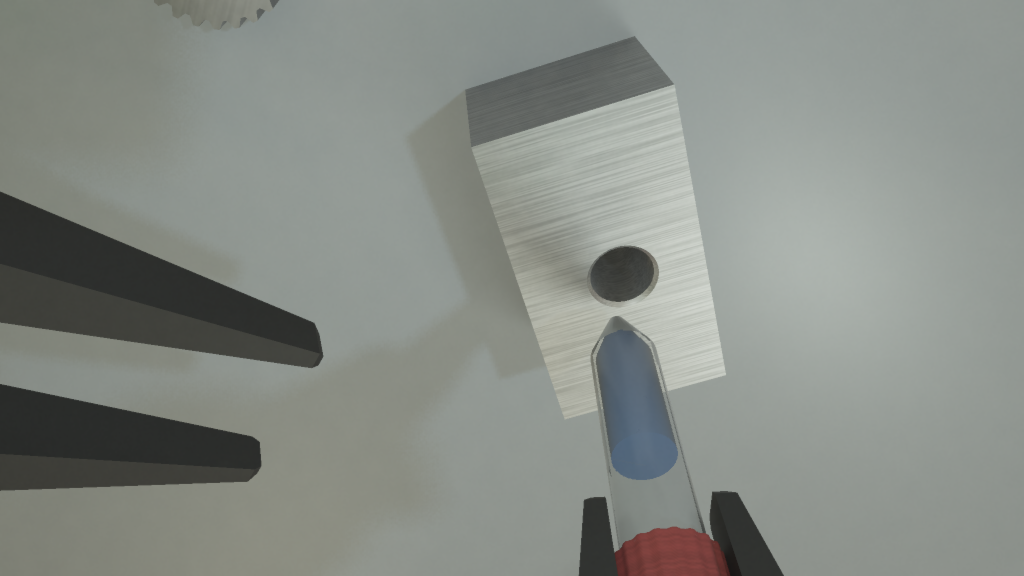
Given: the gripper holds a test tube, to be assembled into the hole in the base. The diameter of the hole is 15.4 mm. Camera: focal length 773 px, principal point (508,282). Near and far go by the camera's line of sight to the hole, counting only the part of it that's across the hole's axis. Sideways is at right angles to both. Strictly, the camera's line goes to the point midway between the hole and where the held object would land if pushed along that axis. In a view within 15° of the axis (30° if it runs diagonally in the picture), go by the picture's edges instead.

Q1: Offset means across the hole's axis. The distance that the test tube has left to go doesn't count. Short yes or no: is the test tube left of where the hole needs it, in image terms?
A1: Yes
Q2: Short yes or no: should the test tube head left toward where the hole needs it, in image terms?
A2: No
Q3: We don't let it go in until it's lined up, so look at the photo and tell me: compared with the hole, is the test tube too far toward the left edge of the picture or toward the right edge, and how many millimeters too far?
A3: Toward the left edge, 5 mm
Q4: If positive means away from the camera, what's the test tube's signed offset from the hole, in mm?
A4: +7 mm
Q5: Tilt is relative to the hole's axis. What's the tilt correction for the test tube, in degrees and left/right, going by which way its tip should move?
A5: 4° left
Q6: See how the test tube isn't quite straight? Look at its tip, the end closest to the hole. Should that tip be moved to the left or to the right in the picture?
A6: Left
